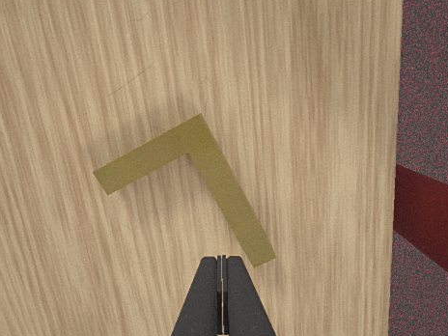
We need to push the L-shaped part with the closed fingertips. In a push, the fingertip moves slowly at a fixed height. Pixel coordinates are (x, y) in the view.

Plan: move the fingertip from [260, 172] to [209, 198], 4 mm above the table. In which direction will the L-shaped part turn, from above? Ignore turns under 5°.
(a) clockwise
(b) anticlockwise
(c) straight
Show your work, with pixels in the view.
In the view, it goes mostly left.
The center of mass is at [198, 181].
The push's line passes below the center of mass.
Pushing left, below the center of mass, turns it clockwise.
Answer: a
